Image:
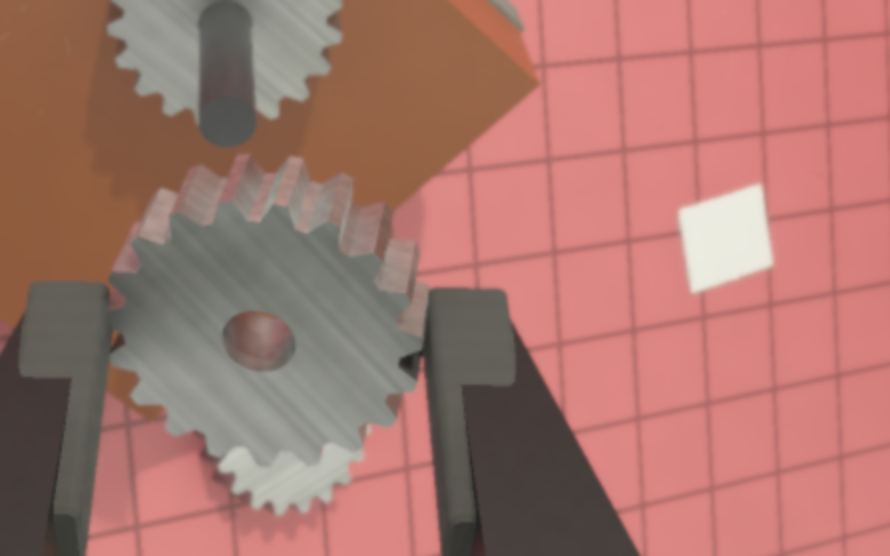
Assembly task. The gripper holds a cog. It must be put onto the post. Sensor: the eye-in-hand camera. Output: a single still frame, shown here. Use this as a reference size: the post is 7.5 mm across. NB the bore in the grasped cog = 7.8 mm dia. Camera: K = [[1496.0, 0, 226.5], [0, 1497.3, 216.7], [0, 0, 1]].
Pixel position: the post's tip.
(227, 122)

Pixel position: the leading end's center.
(274, 289)

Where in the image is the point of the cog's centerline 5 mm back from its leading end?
(266, 315)

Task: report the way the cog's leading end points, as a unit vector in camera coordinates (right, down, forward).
[0.20, -0.51, 0.83]

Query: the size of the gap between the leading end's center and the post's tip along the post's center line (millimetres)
33.6

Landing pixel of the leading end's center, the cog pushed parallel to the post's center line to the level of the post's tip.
(265, 136)

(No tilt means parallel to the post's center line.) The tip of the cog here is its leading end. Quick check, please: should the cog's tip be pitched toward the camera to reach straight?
Yes

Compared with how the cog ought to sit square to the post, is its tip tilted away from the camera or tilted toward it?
Away from the camera

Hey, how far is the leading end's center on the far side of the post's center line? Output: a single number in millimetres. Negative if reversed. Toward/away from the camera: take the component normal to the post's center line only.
2.3

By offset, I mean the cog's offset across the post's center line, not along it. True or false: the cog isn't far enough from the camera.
False
